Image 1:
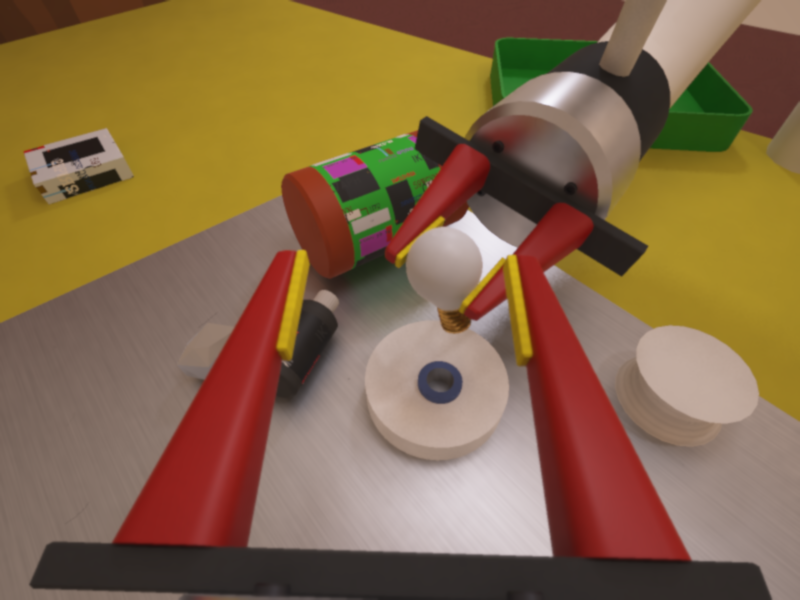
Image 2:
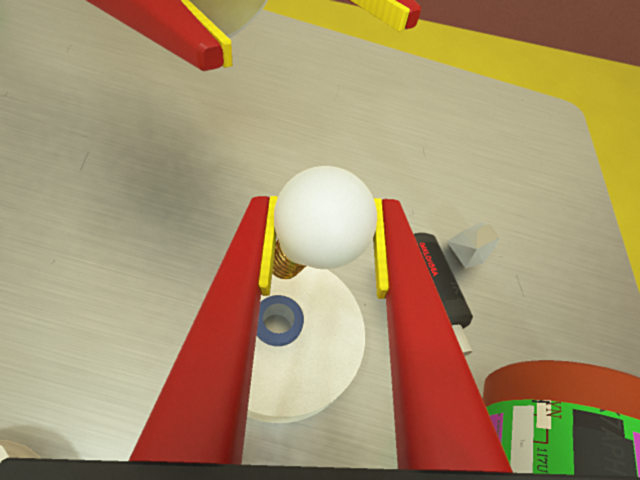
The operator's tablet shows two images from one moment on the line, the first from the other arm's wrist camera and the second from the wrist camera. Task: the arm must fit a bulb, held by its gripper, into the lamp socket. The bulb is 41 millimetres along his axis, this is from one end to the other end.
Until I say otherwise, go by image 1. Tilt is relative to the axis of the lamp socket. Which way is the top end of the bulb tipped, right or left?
It's tipped left.
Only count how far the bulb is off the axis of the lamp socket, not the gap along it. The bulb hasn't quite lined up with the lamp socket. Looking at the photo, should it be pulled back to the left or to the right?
It should be pulled back to the left.
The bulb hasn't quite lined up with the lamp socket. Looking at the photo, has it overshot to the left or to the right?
It has overshot to the right.
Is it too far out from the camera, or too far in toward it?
Too far in toward the camera, 0.9 mm.
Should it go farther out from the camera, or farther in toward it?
Farther out from the camera, 0.9 mm.
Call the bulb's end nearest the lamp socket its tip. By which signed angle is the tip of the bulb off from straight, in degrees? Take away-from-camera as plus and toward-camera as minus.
-9°
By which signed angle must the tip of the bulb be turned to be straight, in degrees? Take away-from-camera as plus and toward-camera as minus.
+9°
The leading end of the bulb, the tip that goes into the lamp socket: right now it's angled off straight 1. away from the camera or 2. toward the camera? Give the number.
2
